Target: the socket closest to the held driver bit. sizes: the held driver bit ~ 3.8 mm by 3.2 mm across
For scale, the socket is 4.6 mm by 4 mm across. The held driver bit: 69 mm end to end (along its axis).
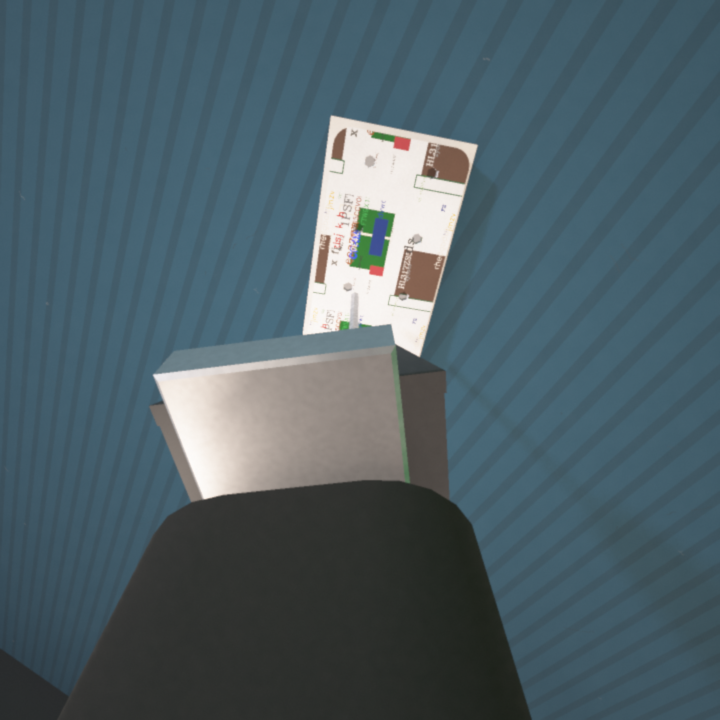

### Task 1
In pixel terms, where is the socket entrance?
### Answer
[348, 287]

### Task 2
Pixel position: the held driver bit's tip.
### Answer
[355, 295]

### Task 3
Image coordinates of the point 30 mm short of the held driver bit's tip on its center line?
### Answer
[353, 323]

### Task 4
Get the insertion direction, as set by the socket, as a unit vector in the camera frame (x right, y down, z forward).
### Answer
[0.00, -0.46, 0.89]

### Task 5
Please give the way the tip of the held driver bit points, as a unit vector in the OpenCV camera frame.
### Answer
[0.01, -0.49, 0.87]

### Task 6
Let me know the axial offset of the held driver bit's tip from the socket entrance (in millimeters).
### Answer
7 mm

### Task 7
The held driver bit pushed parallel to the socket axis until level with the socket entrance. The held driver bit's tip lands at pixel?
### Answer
[355, 290]

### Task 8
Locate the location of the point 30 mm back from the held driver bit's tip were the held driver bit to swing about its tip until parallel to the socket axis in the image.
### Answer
[354, 320]

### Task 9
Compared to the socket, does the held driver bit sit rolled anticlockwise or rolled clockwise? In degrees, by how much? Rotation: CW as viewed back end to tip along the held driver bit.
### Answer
Can't tell exactly from this view: somewhere between 4° anticlockwise and 34° anticlockwise. I'd look again from closer, or from another side.

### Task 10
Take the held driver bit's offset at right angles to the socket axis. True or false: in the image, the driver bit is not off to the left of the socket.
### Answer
True

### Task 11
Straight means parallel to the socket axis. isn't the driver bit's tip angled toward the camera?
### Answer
yes

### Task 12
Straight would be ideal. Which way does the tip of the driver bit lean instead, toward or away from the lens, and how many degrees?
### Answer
Toward the lens, 2°

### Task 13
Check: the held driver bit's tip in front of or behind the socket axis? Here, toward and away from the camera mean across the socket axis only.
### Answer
behind
